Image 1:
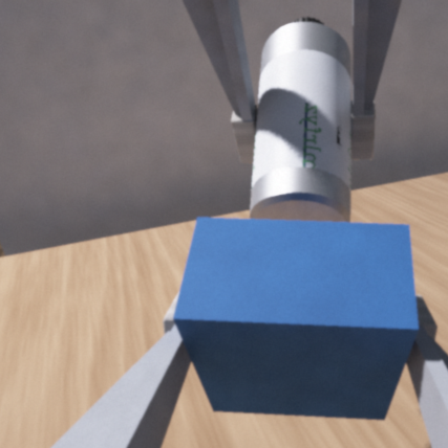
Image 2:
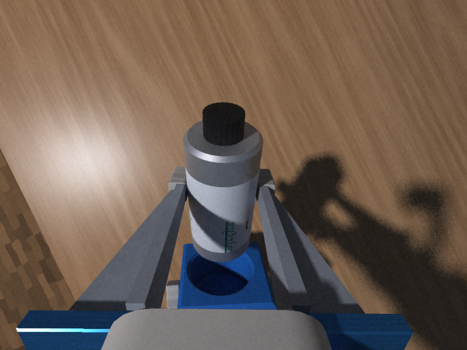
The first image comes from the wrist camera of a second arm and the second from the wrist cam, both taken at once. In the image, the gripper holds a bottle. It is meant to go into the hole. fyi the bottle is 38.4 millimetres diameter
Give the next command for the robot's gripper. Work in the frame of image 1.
Tilt the bottle's tail end 2° right and 15° farther from the camera, pivoting on its leading end. Then slide it straight in.
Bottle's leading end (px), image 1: (300,224)
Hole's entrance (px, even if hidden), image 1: (296,282)
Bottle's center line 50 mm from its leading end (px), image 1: (304,116)
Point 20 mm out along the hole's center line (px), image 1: (299,239)
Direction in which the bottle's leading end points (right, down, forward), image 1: [-0.03, 0.95, -0.31]
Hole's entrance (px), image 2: (220,267)
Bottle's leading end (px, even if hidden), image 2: (220,238)
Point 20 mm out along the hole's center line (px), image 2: (221,245)
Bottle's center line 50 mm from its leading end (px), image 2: (222,183)
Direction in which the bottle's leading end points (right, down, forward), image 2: [-0.04, 0.76, 0.65]
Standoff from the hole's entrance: 26.9 mm
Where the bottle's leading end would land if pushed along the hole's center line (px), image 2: (220,268)
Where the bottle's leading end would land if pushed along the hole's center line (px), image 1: (295,281)
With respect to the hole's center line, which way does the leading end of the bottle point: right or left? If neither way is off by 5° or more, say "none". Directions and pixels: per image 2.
none
